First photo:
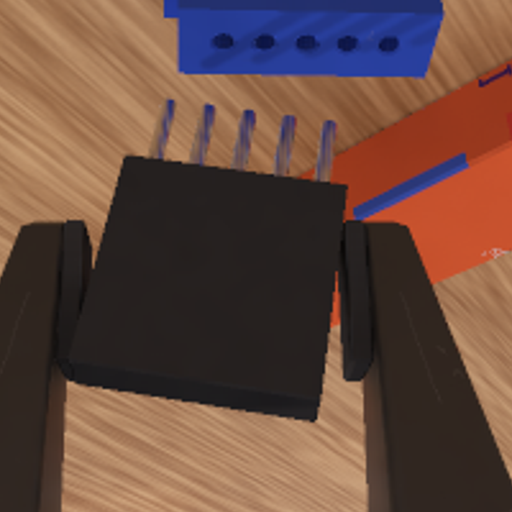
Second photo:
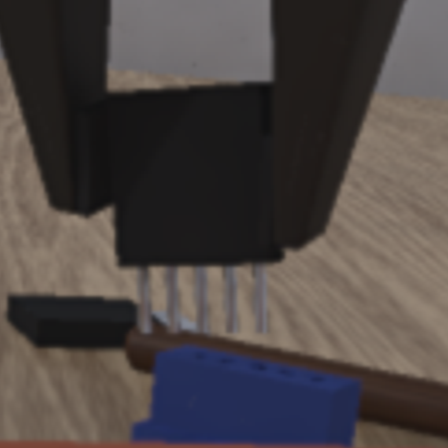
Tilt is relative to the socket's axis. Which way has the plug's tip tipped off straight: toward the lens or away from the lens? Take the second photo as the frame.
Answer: Toward the lens, by 4.1°.

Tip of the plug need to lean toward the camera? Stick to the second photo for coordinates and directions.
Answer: No

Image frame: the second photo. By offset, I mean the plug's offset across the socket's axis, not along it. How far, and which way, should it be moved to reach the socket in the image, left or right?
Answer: 9 mm right

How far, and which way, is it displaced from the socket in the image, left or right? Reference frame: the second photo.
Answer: 9 mm left

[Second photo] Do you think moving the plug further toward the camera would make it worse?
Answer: Yes

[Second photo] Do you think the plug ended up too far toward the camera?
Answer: Yes

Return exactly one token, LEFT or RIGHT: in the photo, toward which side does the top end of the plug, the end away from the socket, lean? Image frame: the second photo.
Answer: LEFT

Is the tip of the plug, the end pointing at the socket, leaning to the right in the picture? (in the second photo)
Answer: Yes

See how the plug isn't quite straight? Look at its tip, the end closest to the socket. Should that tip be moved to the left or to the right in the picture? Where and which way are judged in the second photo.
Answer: Left
